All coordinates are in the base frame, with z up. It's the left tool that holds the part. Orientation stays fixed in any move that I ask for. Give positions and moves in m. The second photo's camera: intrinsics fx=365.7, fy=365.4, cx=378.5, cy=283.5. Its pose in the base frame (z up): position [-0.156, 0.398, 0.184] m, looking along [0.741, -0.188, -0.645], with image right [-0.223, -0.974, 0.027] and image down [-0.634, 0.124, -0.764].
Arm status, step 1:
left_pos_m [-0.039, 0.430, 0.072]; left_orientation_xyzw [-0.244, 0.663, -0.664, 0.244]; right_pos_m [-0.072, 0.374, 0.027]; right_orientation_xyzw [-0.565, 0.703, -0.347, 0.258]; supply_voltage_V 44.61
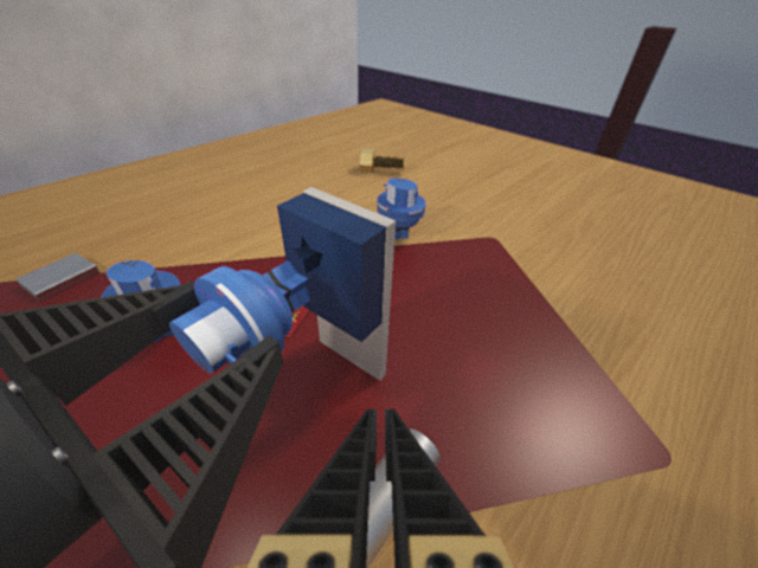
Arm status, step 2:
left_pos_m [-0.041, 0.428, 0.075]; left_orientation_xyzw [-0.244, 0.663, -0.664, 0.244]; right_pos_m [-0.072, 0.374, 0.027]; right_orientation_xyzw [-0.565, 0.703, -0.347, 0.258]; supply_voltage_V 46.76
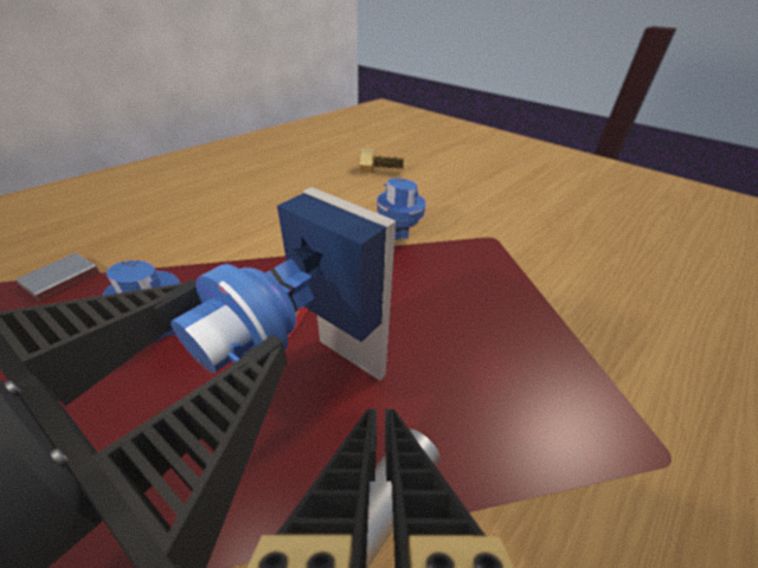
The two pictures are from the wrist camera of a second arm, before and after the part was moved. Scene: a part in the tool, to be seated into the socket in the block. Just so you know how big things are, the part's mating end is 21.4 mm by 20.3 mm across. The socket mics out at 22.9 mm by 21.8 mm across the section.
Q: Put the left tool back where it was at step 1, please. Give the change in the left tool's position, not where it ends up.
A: [0.002, 0.002, -0.003]
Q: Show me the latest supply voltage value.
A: 46.76 V
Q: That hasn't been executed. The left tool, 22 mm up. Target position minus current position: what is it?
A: [0.000, 0.000, 0.022]
